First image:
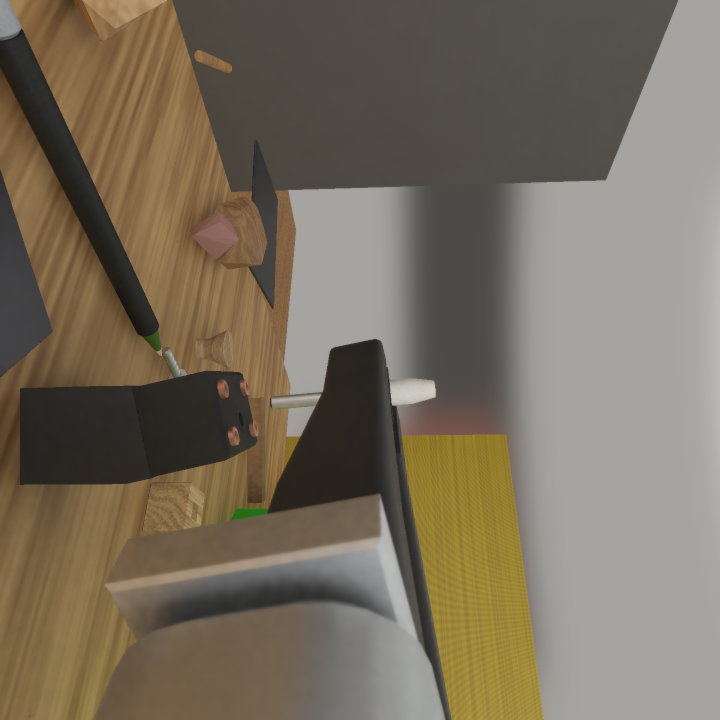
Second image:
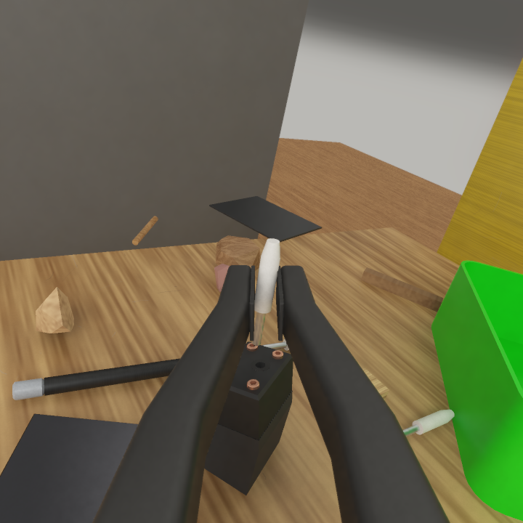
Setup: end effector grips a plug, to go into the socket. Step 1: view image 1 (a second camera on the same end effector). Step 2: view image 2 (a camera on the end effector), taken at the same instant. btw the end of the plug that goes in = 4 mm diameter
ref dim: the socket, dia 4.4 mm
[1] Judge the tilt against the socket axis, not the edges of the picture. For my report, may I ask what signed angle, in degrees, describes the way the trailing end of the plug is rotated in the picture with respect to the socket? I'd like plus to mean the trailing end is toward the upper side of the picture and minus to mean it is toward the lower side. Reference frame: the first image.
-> -7.8°

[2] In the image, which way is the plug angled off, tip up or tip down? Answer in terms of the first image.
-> Tip up
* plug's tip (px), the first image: (270, 403)
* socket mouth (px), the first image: (240, 419)
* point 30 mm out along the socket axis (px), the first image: (339, 397)
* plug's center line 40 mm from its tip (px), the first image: (405, 391)
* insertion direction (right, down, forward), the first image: [-0.97, 0.22, 0.04]
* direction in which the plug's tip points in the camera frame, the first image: [-1.00, 0.09, 0.02]
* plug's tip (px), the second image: (256, 343)
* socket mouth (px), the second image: (260, 365)
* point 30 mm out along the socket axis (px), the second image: (261, 304)
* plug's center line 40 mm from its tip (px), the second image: (270, 260)
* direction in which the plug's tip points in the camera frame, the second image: [-0.14, 0.90, 0.41]
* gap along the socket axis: 10 mm
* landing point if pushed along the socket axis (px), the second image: (256, 362)
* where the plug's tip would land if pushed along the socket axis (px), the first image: (239, 410)
